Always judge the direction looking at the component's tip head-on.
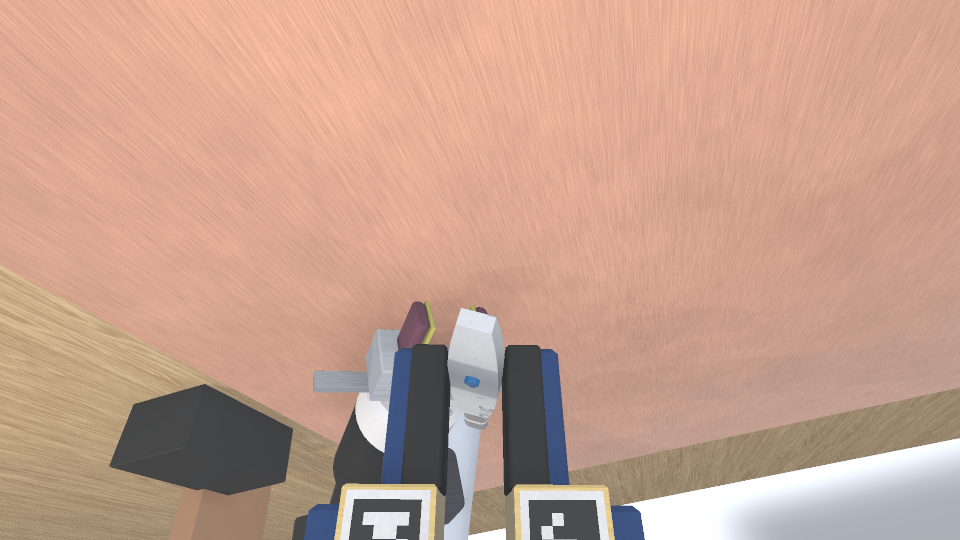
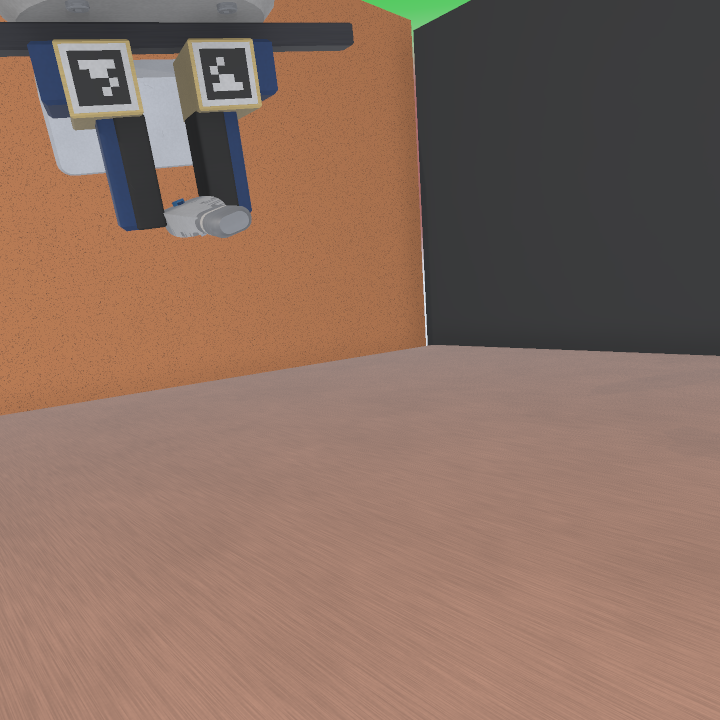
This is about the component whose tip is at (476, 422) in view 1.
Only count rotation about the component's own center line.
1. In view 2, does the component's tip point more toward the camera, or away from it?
toward
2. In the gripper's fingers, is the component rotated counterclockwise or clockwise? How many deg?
counterclockwise, 14.9°
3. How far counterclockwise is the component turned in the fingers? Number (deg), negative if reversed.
14.9
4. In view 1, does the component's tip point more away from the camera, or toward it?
away
